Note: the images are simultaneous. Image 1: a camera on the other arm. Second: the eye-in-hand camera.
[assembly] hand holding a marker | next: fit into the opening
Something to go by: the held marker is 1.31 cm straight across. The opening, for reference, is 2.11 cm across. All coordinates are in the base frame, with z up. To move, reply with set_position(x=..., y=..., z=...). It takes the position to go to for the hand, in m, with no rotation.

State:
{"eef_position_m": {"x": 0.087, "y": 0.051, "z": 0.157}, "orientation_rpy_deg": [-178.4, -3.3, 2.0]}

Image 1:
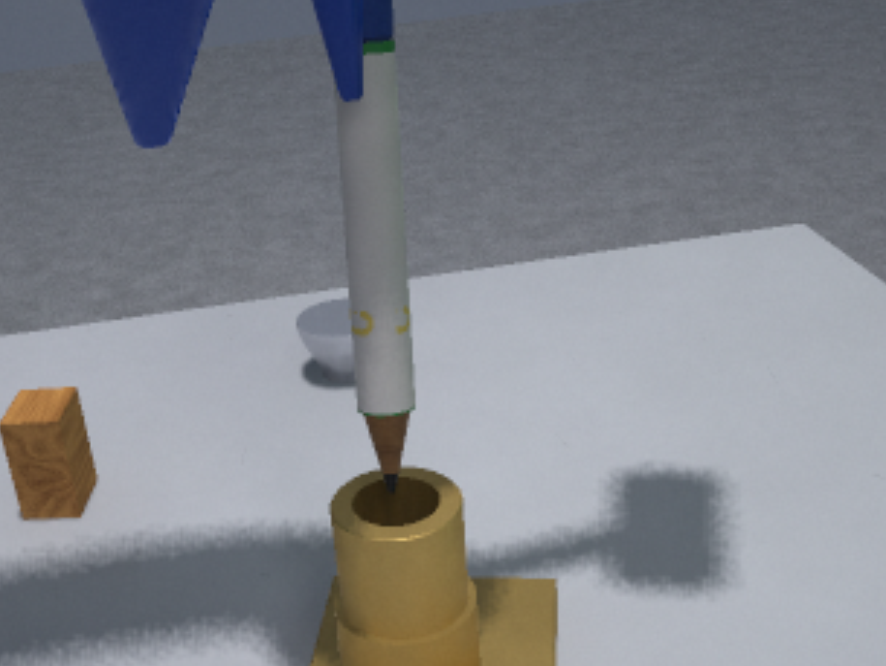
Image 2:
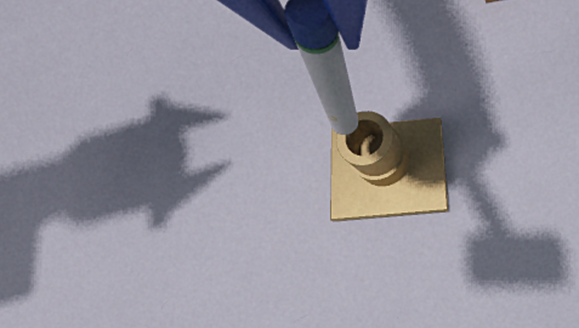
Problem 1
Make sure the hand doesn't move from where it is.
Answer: set_position(x=0.087, y=0.051, z=0.157)
